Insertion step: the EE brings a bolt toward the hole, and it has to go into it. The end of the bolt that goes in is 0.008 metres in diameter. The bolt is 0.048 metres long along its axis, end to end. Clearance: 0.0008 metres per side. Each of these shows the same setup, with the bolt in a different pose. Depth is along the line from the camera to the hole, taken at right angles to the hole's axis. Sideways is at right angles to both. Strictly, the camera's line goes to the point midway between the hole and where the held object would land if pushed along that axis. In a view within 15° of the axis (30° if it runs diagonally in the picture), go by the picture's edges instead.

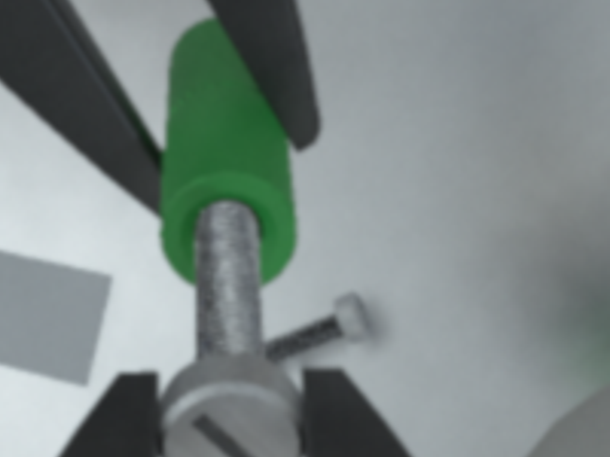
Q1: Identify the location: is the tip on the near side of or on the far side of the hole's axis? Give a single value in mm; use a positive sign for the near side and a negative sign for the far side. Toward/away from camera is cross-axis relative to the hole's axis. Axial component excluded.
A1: +5.9

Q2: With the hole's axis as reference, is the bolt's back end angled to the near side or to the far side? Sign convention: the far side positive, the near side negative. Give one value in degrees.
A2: 0

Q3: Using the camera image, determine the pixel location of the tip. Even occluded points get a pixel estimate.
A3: (226, 228)

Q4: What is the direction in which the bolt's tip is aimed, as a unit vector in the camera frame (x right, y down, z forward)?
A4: [-0.02, -0.56, 0.83]

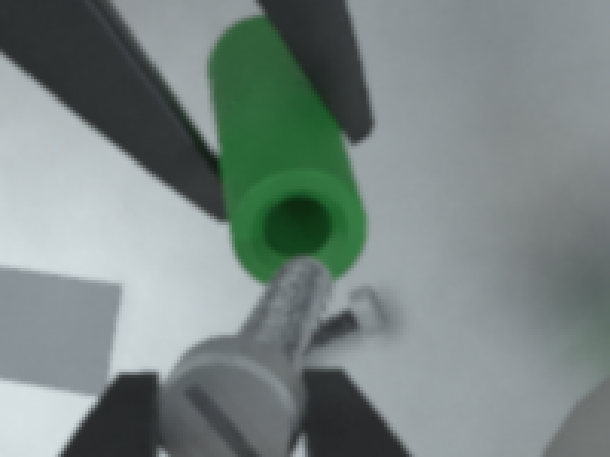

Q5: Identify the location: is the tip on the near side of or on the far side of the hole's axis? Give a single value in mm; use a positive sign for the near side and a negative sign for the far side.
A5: -1.7

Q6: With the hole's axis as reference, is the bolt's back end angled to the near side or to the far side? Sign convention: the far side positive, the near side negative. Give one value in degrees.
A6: -15

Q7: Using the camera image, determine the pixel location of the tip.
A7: (304, 285)

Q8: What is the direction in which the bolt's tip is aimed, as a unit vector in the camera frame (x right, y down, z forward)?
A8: [0.21, -0.36, 0.91]

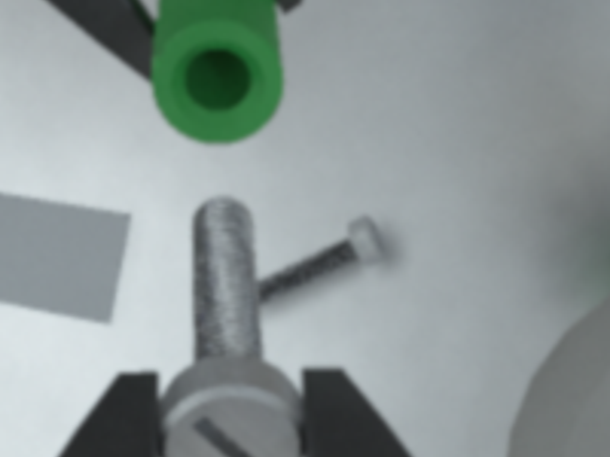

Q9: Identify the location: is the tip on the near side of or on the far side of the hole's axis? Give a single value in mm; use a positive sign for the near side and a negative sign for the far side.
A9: -6.6

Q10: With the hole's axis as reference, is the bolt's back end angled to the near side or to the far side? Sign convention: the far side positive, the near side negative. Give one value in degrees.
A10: +1

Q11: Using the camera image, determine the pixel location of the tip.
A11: (222, 222)

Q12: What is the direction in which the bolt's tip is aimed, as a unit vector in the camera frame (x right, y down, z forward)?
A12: [-0.03, -0.58, 0.82]

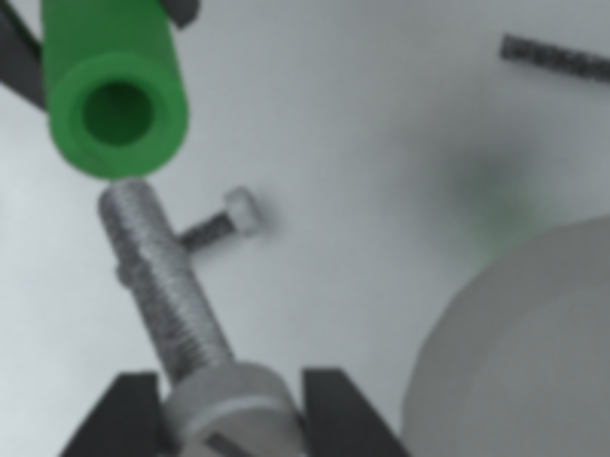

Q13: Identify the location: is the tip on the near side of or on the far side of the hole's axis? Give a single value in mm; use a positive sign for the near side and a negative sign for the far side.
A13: -3.8

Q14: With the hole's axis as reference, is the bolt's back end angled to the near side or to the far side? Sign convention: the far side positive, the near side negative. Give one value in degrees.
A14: +5

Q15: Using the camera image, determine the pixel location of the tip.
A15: (126, 202)

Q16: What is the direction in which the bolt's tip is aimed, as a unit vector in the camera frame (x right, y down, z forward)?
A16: [-0.29, -0.64, 0.71]

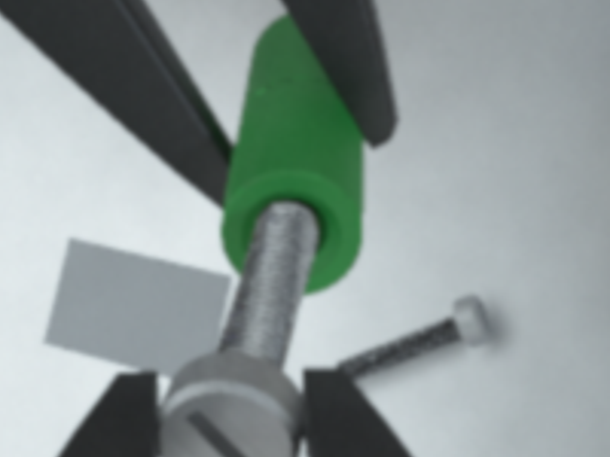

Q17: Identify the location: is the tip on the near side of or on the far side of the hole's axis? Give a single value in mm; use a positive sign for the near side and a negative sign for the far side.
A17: +2.8

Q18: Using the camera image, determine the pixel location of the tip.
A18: (288, 229)

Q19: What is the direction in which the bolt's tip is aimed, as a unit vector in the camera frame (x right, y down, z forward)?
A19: [0.16, -0.55, 0.82]

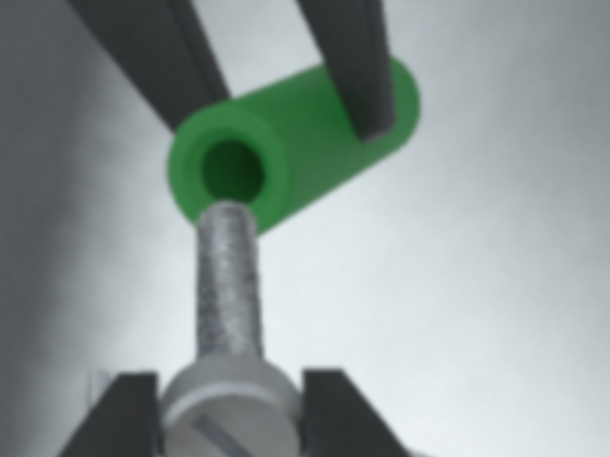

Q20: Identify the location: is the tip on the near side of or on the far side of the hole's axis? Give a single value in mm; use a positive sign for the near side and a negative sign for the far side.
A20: +2.7

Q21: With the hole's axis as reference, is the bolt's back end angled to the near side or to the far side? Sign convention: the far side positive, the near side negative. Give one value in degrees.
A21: -14

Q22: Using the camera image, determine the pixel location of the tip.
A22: (226, 228)

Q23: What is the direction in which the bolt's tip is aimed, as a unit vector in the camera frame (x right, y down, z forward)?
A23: [-0.02, -0.56, 0.83]

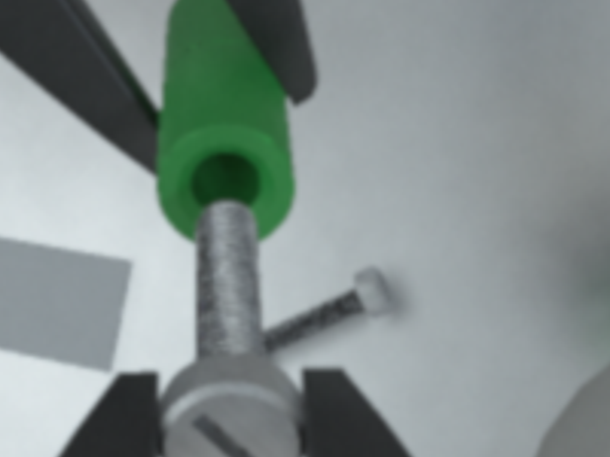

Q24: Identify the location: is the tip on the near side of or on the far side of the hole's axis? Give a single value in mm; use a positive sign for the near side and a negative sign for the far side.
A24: 0.0

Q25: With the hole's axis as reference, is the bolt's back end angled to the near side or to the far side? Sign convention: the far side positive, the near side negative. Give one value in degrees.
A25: 0

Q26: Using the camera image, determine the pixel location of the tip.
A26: (226, 228)

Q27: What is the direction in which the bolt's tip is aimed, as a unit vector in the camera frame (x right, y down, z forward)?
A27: [-0.02, -0.56, 0.83]

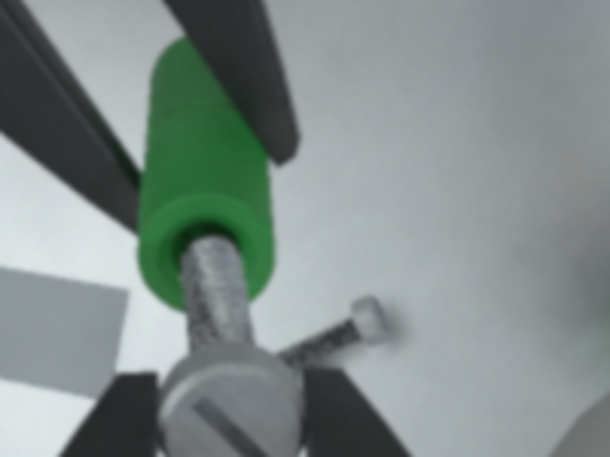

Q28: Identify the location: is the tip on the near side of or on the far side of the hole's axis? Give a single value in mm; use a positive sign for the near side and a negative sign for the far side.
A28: +1.9

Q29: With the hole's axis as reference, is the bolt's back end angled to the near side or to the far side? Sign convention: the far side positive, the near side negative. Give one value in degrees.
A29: -8

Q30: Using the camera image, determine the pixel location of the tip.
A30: (211, 265)

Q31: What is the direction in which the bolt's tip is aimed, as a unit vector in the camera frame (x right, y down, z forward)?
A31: [-0.06, -0.43, 0.90]
